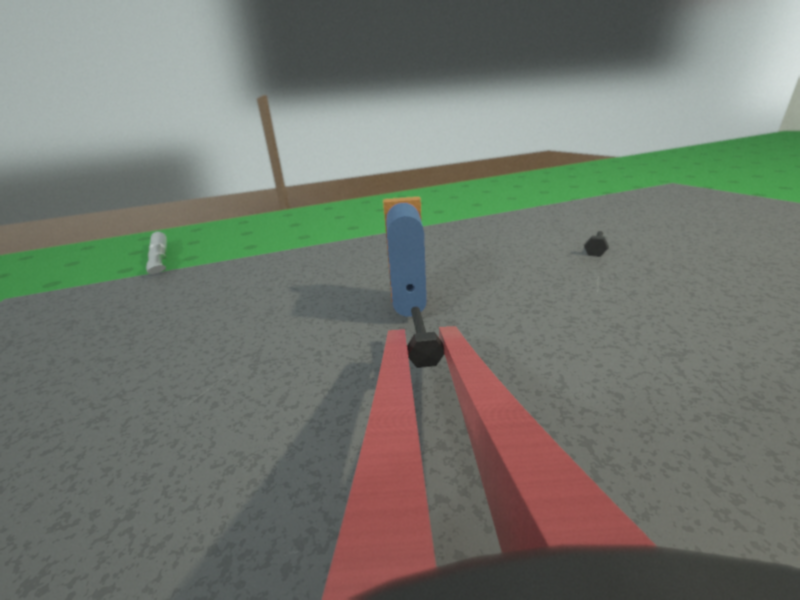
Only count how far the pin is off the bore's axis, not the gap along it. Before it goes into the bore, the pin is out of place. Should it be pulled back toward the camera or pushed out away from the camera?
Pulled back
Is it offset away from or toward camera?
Away
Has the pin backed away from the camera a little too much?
Yes
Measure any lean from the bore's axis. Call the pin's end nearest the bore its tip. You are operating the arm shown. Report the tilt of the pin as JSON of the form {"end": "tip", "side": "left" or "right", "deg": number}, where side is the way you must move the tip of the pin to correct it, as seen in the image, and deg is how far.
{"end": "tip", "side": "right", "deg": 3}
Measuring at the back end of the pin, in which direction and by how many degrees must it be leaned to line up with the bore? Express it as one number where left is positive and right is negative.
+3°
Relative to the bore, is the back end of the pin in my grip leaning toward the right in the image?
Yes
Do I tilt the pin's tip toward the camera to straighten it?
No.
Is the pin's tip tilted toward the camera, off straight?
Yes.
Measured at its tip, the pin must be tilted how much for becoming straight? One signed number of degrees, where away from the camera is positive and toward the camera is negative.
+2°
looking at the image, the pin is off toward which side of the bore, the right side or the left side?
the right side
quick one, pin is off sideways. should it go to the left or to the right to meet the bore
to the left
